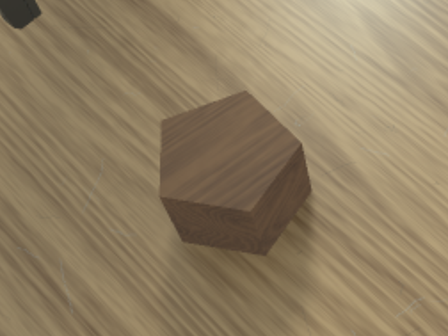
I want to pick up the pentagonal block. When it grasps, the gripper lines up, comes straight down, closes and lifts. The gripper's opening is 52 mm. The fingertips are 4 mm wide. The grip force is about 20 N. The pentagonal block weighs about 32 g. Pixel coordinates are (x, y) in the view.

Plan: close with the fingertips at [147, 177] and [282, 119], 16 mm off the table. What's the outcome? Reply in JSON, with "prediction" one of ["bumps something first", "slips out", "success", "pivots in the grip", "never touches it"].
{"prediction": "success"}
